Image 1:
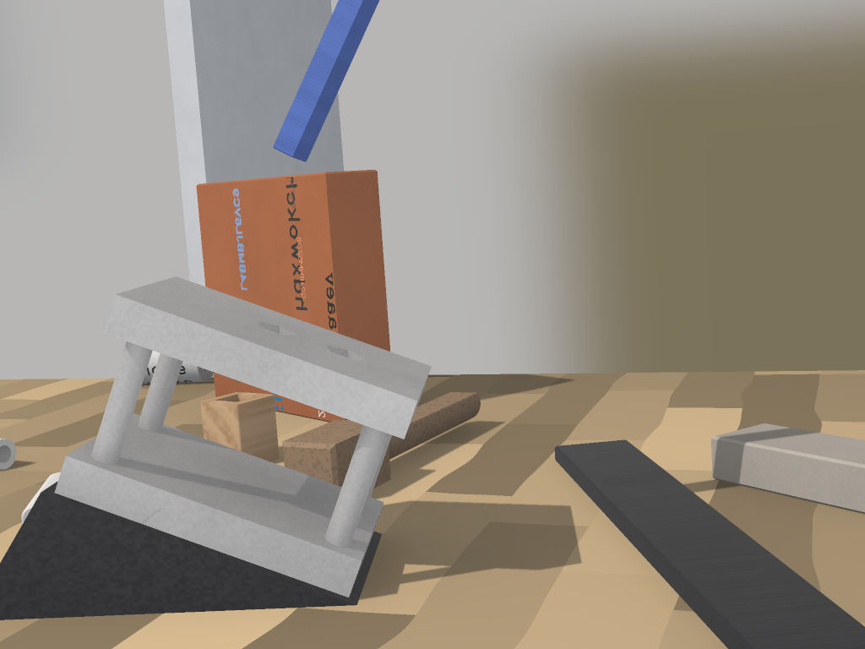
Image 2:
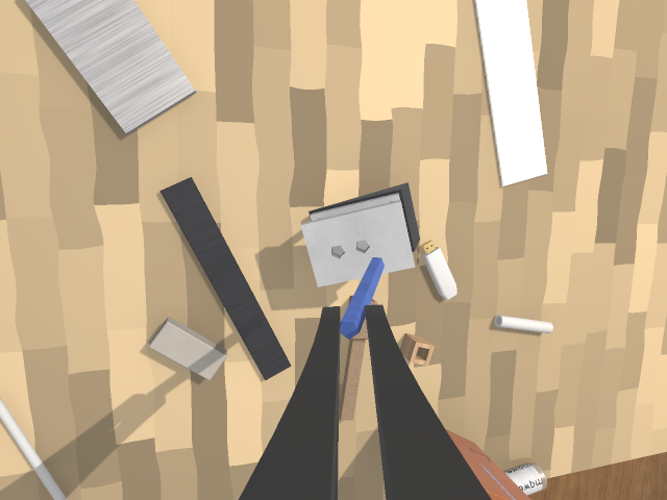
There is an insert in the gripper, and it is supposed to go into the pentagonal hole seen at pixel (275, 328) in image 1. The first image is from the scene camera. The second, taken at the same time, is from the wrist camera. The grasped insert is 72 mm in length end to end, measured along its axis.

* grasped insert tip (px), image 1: (288,153)
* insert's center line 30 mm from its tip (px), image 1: (353,9)
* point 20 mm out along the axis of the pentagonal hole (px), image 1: (306,231)
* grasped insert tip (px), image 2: (377,263)
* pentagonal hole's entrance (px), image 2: (362,246)
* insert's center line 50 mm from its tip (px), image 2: (359,303)
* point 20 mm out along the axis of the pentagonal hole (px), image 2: (360,255)
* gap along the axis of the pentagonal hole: 3.28 cm
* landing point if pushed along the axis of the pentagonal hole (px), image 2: (378,246)
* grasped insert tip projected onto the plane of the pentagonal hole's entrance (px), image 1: (237,313)

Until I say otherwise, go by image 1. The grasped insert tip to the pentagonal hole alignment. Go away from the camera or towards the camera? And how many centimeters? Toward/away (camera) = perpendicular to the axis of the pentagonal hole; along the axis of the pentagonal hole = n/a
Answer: towards, 0.35 cm

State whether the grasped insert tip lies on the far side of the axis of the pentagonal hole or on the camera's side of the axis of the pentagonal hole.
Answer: far side

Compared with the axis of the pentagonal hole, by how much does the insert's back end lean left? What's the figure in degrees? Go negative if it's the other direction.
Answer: -6

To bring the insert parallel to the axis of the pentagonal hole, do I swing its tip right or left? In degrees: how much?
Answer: right, 6°

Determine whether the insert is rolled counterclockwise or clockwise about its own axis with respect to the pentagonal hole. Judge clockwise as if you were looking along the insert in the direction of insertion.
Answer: clockwise

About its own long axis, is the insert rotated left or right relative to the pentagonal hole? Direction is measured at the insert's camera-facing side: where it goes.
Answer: left

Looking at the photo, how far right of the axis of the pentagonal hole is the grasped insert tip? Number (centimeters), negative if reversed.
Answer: -0.80

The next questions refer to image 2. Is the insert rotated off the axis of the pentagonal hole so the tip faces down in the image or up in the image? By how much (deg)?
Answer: up, 1°
